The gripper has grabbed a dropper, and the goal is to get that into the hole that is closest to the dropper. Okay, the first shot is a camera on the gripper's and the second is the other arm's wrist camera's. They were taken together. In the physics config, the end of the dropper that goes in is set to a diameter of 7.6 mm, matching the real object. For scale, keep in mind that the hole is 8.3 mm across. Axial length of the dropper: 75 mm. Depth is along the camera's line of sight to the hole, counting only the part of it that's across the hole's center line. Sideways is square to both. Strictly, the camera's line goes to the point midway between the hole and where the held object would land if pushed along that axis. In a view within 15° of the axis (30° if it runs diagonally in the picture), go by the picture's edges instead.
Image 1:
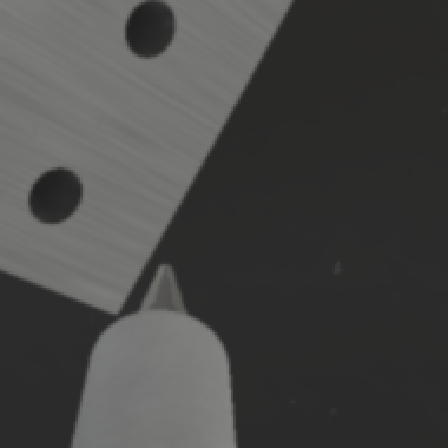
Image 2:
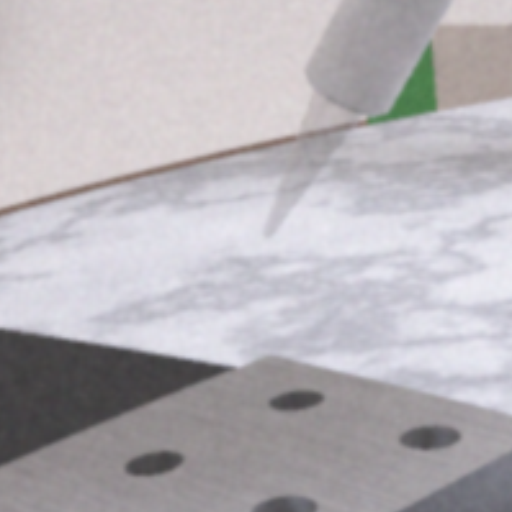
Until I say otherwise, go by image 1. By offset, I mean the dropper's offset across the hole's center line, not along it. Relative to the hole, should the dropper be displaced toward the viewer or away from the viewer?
Toward the viewer

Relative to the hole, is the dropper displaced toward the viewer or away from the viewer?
Away from the viewer

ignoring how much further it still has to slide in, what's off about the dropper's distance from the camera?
it's too far

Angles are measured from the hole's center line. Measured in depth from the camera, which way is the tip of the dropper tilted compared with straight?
Away from the camera

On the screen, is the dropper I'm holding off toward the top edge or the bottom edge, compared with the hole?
top

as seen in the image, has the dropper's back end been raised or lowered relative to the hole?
it's been lowered.

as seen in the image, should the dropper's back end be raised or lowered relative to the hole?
it should be raised.
